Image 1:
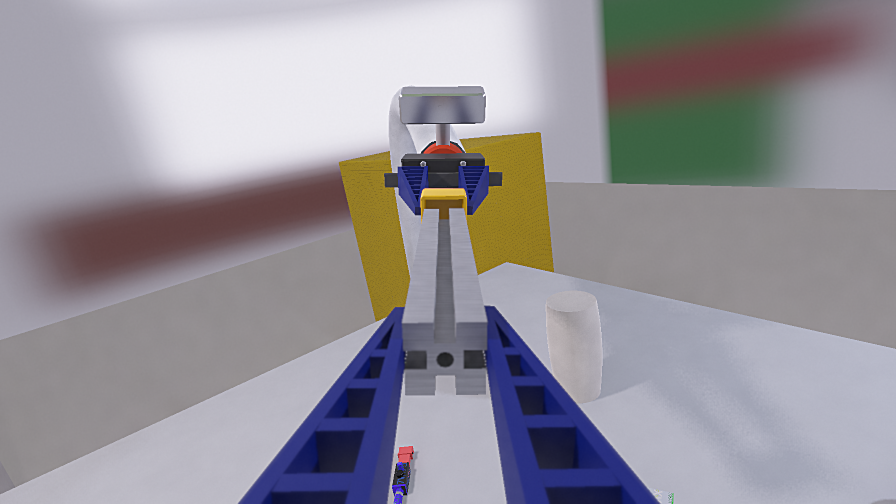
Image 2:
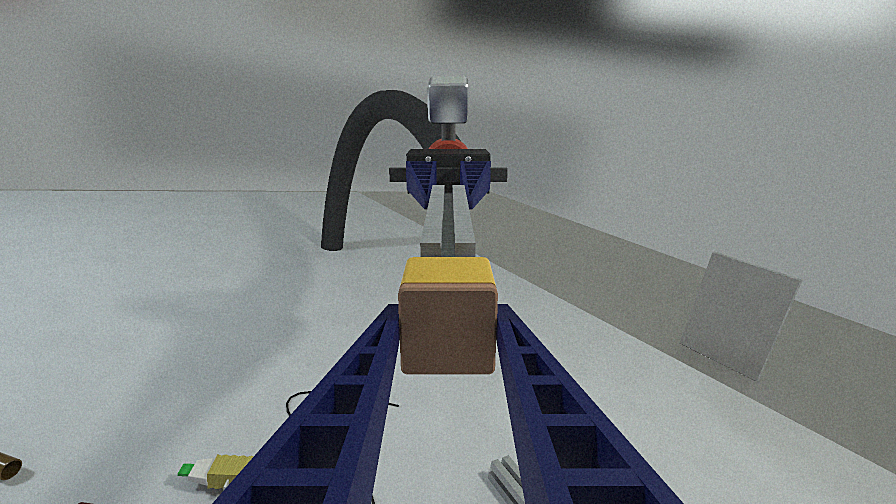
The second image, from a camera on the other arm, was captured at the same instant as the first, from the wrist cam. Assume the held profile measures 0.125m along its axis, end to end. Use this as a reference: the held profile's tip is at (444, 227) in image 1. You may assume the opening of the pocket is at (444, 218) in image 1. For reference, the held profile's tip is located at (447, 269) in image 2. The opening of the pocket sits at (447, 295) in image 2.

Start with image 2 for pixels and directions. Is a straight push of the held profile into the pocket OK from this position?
Yes. It's lined up and straight, so slide it straight in.
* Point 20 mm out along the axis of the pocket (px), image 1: (444, 227)
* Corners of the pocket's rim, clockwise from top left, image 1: (424, 199), (463, 199), (463, 236), (425, 237)
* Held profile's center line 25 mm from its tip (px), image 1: (444, 241)
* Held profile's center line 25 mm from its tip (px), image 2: (448, 248)
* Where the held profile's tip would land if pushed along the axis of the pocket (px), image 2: (447, 293)
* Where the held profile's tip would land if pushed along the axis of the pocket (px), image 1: (444, 217)

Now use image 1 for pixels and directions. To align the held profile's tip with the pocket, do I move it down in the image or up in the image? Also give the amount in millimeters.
0.4 mm down
